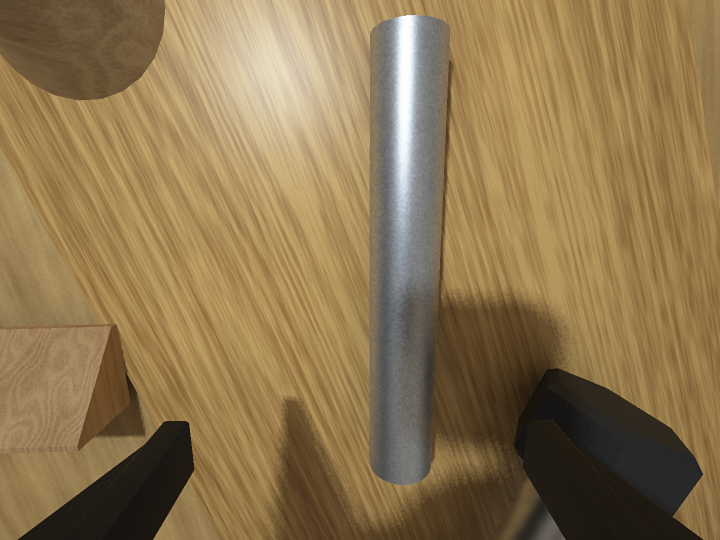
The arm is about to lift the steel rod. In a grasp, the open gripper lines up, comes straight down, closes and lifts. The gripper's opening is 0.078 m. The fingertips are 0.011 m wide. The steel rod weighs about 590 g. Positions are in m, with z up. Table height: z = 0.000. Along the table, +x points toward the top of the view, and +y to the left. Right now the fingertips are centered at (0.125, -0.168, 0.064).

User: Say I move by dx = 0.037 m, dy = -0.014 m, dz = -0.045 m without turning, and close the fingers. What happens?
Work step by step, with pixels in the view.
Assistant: Open fingertips: (284, 257) and (515, 257)
Their height above the table: 0.019 m
Way in: clear.
The fingers overlap it by 0.006 m from their tips.
They meet a corner or a slope.
That's too steep for friction to hold.
Answer: It slips out of the fingers as they lift.

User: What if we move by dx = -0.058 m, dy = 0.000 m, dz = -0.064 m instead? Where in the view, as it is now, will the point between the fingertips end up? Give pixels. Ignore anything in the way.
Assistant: (358, 459)

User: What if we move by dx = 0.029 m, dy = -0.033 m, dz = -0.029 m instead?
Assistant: (468, 291)

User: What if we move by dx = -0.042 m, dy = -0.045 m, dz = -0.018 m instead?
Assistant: (503, 523)

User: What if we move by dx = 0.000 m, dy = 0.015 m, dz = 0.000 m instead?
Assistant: (294, 445)

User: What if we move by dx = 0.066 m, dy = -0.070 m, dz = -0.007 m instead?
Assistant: (680, 156)

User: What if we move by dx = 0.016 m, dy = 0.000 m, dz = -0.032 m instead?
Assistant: (358, 329)

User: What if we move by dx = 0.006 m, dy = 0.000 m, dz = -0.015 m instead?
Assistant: (358, 387)

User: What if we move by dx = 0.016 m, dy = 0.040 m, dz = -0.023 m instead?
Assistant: (220, 342)
